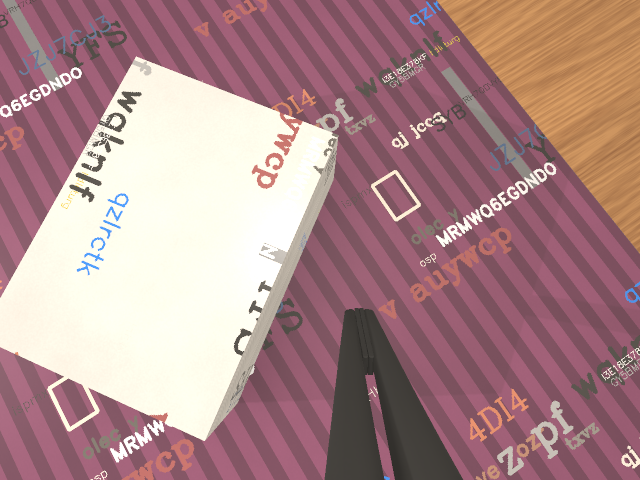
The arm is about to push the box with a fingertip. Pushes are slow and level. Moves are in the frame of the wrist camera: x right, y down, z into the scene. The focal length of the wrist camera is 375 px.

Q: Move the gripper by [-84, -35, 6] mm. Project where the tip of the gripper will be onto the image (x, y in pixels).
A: [170, 234]

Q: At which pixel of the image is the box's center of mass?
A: [190, 242]

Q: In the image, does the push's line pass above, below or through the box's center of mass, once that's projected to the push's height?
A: Through it

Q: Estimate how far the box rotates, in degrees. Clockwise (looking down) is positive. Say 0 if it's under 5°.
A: 0

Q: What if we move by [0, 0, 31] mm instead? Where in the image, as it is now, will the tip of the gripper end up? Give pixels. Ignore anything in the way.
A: [352, 303]

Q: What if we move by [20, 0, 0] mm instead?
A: [404, 315]

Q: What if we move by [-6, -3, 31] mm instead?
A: [340, 297]
